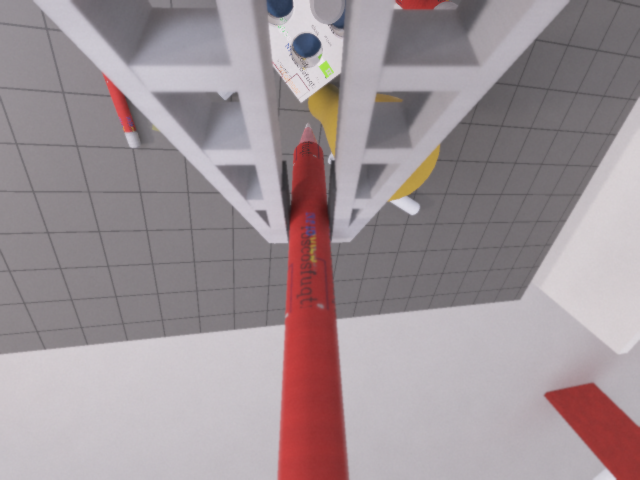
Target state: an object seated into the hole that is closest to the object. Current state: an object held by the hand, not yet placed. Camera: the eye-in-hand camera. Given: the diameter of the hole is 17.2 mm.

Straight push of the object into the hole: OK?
Yes. It's lined up and straight, so guide it straight in.
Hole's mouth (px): (307, 51)
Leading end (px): (308, 123)
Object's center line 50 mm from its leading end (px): (309, 212)
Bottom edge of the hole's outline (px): (307, 68)
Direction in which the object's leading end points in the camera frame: [-0.03, -0.69, 0.73]
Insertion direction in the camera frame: [-0.03, -0.69, 0.73]
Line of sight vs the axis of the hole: 14 degrees

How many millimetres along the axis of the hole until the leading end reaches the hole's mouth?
Can't tell exactly from nearly end-on: about 74 to 96 mm. A side view would help.
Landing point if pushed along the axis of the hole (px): (307, 53)
